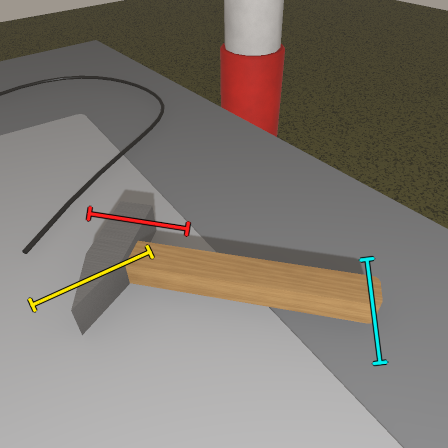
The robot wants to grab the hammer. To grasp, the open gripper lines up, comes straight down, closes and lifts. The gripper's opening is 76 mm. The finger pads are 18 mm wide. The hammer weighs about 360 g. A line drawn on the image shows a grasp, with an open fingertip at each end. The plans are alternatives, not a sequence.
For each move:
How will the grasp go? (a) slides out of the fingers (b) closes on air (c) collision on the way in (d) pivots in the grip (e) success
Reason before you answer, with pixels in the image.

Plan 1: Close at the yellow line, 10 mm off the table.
Open fingertips: (32, 304) and (149, 251)
Way in: a finger hits the hammer at (147, 242).
Answer: c

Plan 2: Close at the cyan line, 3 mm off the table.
Open fingertips: (380, 362) and (367, 259)
Way in: clear.
The fingers overlap it by 15 mm from their tips.
Width at the pads: 21 mm
Once gripped, the pads press on it head-on.
Weight: about 360 g
Center of mass: (130, 254), 153 mm horizontally from the middle of where it's gripped
That's more twist than the pads can resist.
Answer: d
